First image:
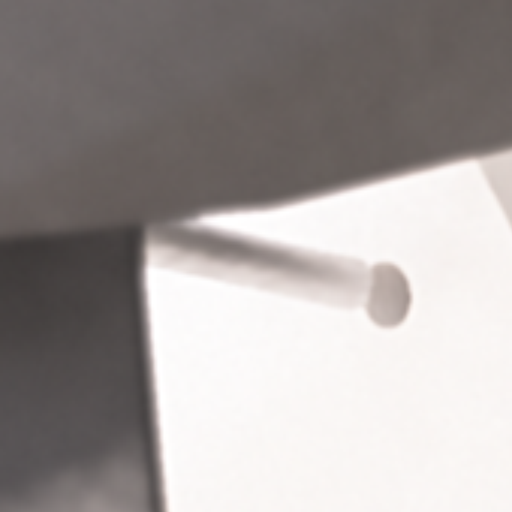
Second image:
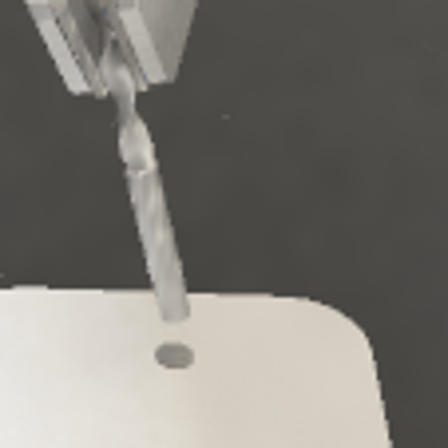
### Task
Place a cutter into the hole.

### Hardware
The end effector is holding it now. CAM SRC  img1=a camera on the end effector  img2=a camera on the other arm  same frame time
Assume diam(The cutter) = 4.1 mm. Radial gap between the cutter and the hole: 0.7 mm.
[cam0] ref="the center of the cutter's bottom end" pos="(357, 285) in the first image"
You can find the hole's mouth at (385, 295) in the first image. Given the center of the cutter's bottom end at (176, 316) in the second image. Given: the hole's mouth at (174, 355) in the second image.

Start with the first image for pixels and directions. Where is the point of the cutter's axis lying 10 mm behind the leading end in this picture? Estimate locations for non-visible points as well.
(252, 261)
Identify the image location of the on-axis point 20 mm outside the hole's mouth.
(189, 320)
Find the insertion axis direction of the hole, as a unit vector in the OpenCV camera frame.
[0.81, -0.09, 0.58]
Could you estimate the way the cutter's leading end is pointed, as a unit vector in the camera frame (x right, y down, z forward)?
[0.85, 0.17, 0.50]
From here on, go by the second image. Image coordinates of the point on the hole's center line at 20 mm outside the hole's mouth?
(187, 235)
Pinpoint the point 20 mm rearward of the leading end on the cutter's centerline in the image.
(145, 189)
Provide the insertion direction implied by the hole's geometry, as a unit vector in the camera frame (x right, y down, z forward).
[-0.07, 0.72, 0.69]
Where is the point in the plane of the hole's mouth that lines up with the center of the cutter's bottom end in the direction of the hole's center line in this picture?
(173, 344)
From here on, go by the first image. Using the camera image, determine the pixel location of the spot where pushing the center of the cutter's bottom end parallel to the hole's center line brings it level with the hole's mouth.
(403, 279)
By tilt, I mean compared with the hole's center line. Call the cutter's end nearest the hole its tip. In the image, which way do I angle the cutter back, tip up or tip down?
Tip up
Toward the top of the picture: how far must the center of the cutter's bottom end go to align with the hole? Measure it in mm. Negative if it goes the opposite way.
-1.0
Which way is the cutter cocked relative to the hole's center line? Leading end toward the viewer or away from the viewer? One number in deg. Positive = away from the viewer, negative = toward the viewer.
-4
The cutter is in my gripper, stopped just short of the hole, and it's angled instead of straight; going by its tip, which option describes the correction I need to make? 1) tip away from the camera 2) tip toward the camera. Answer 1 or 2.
1
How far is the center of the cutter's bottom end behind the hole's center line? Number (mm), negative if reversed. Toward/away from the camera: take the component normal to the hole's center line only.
-2.0
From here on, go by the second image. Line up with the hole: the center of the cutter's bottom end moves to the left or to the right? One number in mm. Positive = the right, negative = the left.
0.3
